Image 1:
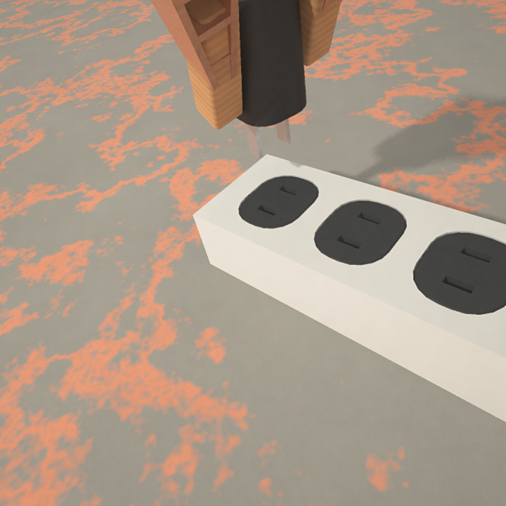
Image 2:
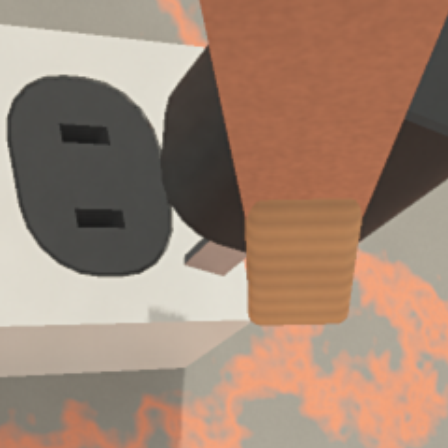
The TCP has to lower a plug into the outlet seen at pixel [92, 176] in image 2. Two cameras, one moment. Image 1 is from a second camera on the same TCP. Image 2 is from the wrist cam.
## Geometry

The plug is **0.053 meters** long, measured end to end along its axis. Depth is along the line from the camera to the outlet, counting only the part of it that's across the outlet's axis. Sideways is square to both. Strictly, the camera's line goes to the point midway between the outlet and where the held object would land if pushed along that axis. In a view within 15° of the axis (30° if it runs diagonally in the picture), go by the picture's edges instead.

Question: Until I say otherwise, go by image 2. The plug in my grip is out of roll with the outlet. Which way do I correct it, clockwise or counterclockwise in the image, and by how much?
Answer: Counterclockwise, by 15.6°.
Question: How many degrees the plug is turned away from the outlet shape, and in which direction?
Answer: 15.6° clockwise
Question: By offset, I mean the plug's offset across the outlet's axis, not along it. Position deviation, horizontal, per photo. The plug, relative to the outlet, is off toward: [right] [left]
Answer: Right
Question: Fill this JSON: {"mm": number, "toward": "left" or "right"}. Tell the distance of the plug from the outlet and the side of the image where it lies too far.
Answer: {"mm": 16, "toward": "right"}
